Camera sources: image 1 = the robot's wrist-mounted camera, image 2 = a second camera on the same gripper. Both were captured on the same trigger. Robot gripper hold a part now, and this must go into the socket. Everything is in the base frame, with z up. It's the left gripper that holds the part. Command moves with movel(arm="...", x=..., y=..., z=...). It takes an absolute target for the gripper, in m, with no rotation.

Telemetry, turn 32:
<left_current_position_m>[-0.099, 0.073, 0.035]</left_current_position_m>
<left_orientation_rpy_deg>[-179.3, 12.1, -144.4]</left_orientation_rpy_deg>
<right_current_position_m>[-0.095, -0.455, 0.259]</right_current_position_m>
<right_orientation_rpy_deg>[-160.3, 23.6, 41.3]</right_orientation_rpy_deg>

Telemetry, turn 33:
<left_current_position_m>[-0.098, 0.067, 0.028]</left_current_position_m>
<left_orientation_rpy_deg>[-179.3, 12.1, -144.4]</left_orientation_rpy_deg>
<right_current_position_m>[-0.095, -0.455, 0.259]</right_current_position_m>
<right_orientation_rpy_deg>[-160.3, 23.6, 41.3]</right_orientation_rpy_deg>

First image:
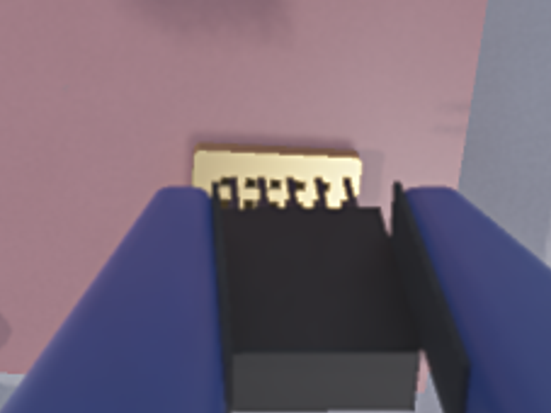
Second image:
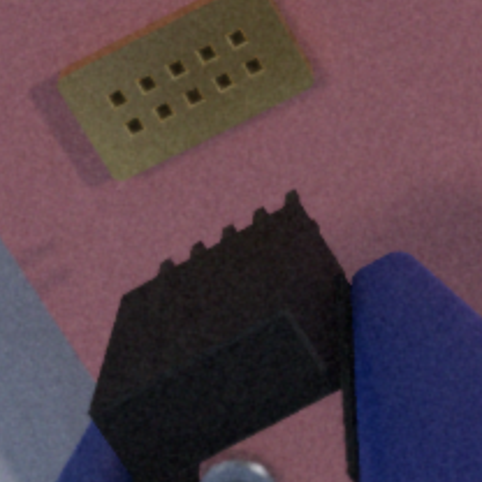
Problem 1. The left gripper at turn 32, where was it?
[-0.099, 0.073, 0.035]

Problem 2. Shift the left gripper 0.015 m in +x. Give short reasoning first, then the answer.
Now at [-0.098, 0.067, 0.028]
Move by [0.015, 0.000, 0.000]
x: -0.098 + 0.015 = -0.083
y: 0.067 + 0.000 = 0.067
z: 0.028 + 0.000 = 0.028
Answer: movel(arm="left", x=-0.083, y=0.067, z=0.028)
